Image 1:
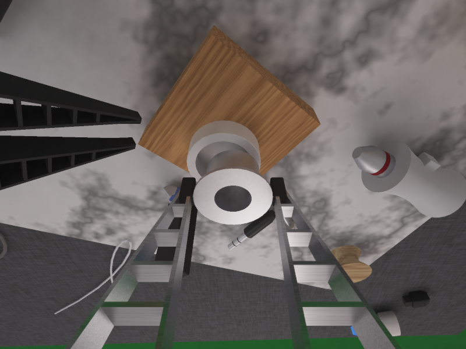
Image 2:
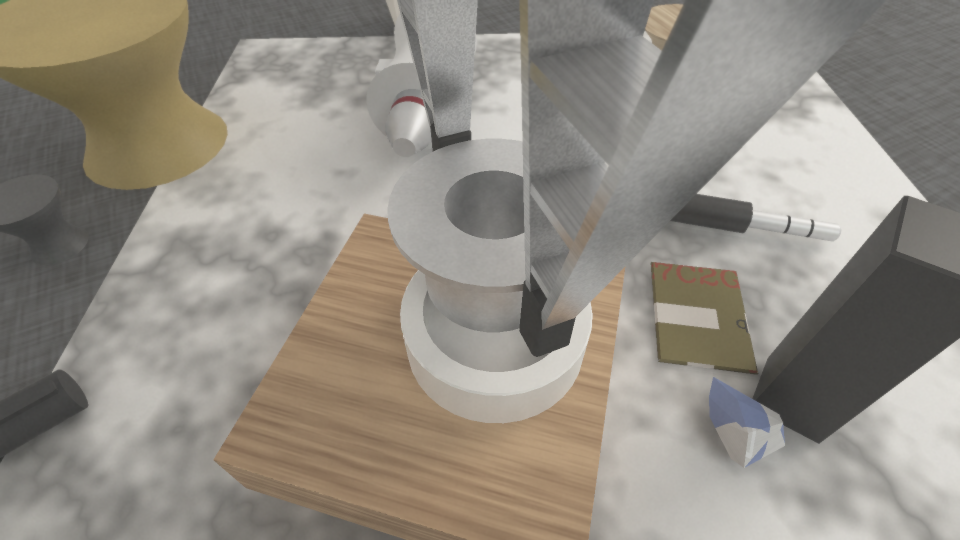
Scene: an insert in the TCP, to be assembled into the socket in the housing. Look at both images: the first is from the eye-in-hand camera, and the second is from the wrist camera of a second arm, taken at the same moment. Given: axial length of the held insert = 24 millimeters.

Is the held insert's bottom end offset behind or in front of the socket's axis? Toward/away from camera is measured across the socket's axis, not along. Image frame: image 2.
Behind

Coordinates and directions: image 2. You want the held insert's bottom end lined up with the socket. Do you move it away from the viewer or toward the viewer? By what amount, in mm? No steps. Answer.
6 mm toward

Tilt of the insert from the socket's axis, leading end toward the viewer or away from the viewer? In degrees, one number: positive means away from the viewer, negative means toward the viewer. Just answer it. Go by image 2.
0

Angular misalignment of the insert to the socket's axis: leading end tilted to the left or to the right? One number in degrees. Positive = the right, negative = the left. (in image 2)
0

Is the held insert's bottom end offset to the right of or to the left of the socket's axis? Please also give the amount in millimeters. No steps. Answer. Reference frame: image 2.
1 mm left

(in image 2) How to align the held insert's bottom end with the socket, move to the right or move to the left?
Right

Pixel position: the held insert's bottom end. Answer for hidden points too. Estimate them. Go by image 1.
(232, 171)

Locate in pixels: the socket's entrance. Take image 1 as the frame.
(223, 164)

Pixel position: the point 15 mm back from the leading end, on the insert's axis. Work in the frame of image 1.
(232, 188)

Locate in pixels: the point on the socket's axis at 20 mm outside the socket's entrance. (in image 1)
(222, 187)

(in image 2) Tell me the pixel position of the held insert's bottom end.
(492, 275)

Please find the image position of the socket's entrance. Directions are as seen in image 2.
(495, 306)

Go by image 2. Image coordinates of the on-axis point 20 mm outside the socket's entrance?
(497, 250)

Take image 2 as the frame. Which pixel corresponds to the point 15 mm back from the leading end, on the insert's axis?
(493, 232)

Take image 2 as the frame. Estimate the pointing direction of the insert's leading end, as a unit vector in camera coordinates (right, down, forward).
[0.01, 0.64, 0.77]

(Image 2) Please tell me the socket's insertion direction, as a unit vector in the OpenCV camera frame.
[0.01, 0.64, 0.77]

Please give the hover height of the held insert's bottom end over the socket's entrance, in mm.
4

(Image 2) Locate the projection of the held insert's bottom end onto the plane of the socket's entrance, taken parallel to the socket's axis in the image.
(492, 287)

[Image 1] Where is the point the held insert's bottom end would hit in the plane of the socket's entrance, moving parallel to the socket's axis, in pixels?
(232, 166)
